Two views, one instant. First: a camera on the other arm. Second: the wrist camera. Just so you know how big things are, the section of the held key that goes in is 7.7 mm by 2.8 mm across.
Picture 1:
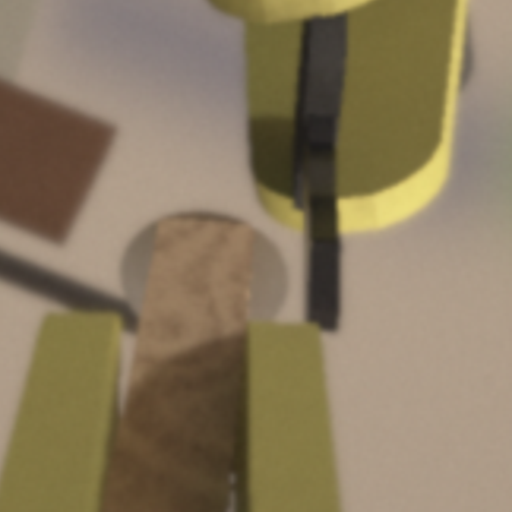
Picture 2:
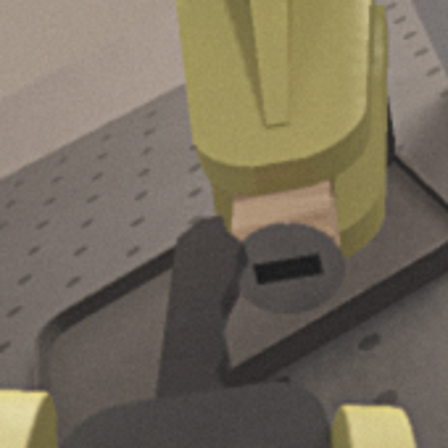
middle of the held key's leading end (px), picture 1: (323, 321)
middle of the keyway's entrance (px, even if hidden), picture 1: (204, 279)
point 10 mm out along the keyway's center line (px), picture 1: (214, 203)
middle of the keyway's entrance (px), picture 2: (287, 269)
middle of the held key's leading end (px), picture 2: (215, 226)
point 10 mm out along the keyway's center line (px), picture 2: (289, 323)
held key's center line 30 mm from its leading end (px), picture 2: (197, 425)
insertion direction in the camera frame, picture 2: [-0.02, -0.54, 0.84]
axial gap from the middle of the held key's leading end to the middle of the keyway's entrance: 3.5 mm
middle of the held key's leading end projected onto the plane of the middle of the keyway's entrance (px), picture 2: (216, 209)
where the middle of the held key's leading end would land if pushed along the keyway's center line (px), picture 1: (323, 350)

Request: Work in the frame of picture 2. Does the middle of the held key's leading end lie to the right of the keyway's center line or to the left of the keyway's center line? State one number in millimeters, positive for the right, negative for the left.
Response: -8.5

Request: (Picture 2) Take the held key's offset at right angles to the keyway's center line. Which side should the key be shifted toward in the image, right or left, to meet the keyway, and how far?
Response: Right, 8.5 mm

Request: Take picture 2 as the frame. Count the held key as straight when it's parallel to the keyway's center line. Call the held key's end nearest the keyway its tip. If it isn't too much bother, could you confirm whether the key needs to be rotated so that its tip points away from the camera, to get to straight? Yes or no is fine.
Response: Yes

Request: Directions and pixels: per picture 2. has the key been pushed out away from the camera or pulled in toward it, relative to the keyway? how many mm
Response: pulled in toward the camera, 8.4 mm

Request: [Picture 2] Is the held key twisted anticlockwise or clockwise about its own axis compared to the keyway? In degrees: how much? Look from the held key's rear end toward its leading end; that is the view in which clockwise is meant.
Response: 0 deg

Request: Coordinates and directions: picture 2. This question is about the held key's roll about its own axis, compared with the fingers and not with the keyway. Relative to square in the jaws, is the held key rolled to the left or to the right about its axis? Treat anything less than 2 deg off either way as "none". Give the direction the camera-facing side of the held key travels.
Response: left

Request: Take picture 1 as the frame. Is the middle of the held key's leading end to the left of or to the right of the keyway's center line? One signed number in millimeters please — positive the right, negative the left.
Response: 10.0

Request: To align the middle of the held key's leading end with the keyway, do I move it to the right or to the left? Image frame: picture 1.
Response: left
